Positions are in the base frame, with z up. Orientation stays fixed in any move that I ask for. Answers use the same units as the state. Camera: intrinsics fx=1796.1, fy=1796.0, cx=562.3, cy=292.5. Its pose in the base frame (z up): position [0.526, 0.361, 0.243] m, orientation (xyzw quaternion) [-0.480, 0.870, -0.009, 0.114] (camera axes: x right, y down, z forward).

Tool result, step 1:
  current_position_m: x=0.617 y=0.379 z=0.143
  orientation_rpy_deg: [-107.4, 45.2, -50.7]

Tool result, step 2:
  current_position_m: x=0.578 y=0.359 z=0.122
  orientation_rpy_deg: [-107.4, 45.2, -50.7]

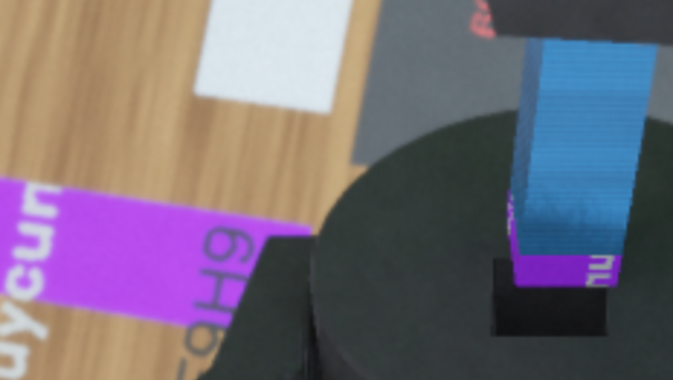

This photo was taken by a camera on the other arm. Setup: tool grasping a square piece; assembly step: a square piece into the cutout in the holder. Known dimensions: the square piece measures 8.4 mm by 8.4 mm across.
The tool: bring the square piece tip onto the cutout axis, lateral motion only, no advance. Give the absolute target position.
x=0.575 y=0.361 z=0.125
